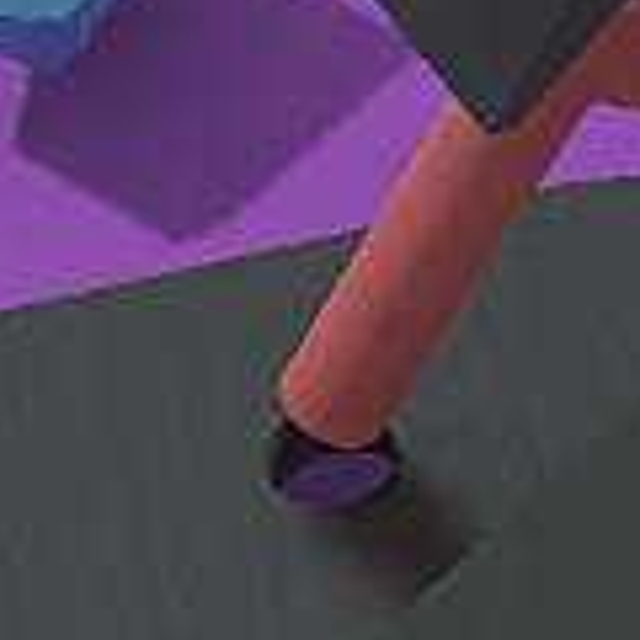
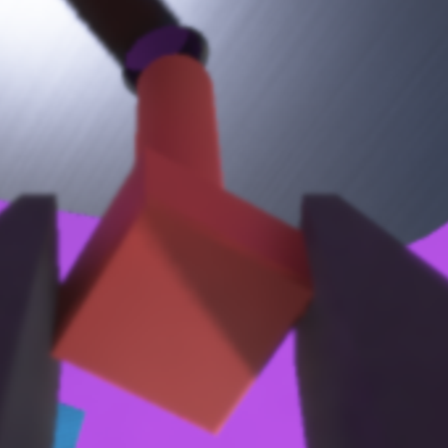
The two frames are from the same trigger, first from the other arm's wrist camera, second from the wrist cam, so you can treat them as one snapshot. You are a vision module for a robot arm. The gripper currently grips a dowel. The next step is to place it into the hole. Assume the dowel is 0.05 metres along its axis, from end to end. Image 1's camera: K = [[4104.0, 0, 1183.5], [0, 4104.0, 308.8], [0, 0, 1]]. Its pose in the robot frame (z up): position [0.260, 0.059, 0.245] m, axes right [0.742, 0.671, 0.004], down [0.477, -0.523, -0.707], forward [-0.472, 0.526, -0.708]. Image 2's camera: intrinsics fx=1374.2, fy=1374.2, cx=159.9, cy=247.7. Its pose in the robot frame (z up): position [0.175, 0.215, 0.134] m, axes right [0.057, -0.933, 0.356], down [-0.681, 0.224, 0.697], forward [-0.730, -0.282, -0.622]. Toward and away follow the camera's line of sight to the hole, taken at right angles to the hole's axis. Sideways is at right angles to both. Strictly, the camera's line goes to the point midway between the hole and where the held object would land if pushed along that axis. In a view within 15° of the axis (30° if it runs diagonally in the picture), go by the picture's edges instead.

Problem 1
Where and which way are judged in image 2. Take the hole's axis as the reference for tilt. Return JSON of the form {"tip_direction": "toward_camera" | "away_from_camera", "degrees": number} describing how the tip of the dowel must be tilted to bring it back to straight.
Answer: {"tip_direction": "toward_camera", "degrees": 29}

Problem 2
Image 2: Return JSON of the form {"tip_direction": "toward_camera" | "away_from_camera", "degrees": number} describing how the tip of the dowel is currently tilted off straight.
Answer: {"tip_direction": "away_from_camera", "degrees": 29}

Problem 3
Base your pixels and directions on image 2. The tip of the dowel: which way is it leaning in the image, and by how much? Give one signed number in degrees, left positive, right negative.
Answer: -9°
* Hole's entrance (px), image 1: (334, 452)
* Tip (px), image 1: (334, 402)
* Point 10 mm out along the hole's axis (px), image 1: (314, 355)
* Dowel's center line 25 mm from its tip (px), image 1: (474, 175)
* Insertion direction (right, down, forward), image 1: [0.00, 0.71, 0.71]
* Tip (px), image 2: (175, 91)
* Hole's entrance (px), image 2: (165, 63)
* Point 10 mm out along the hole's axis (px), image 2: (200, 122)
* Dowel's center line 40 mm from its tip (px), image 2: (180, 261)
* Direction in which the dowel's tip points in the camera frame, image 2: [0.00, -0.44, 0.90]
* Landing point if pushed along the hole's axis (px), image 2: (159, 63)
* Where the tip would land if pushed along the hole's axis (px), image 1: (343, 447)

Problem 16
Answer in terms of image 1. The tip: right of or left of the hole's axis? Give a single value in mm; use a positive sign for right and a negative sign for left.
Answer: 0.7
